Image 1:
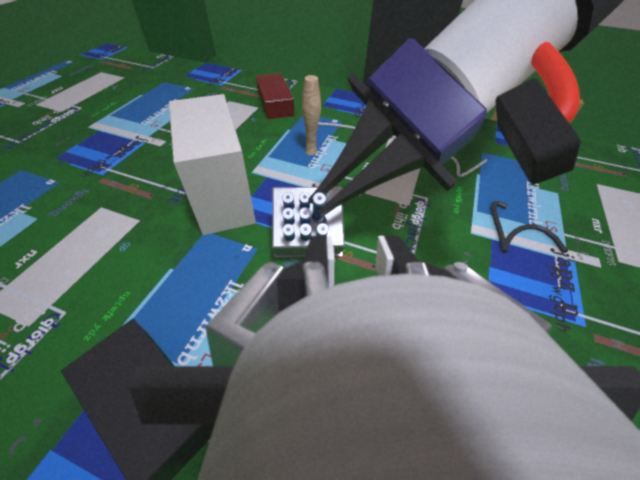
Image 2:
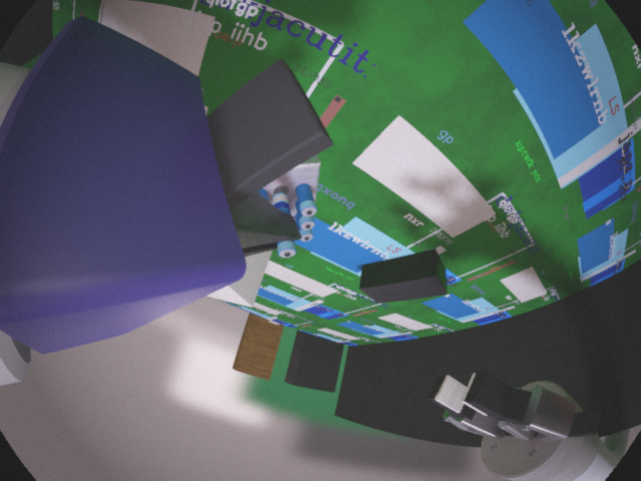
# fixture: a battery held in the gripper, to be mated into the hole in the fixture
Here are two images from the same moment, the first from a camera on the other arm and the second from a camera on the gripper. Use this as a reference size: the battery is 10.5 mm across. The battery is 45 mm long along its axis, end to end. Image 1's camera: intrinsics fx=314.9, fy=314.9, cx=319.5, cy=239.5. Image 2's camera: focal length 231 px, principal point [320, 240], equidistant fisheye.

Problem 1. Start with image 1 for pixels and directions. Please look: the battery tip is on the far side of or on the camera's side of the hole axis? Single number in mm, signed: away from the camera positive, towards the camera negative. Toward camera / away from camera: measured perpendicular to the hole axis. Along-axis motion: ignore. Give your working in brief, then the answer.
Image 1: tip at [317, 217], hole at [321, 219]
Image 2: tip at [280, 197], hole at [281, 191]
Let g be the gap along the axis, d the offset away from image 1's camera, and s the offset to the right in image 1
s ≈ -3.6 mm
In image 1 it looks 1.6 mm out along the axis: 0.32 g + 0.95 d + 0.02 s = 1.6
In image 2 it looks 4.2 mm out along the axis: 0.71 g - 0.18 d - 0.68 s = 4.2
Solving: g = 2.7 mm, d = 0.9 mm
=> +0.9
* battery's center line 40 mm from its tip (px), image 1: [319, 200]
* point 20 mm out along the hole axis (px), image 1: [322, 212]
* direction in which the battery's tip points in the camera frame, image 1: [-0.04, 0.29, 0.96]
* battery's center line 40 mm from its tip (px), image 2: [286, 247]
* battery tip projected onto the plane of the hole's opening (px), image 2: [279, 195]
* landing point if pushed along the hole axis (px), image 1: [317, 218]
